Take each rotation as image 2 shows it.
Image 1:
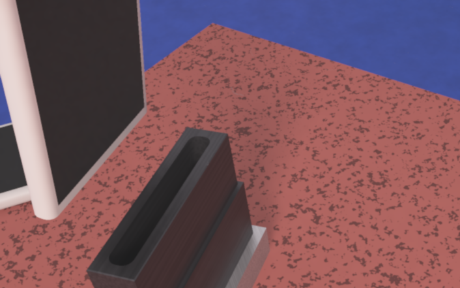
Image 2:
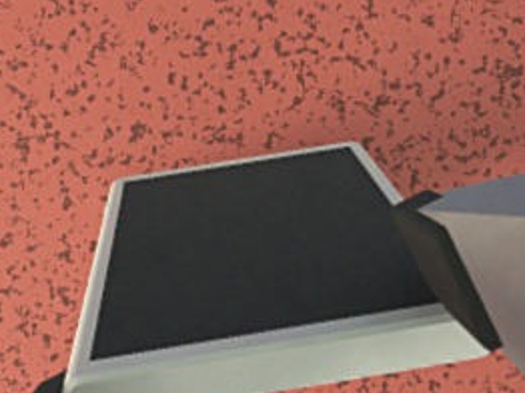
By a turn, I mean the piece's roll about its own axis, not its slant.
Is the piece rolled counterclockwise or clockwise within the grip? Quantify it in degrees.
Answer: 18° clockwise
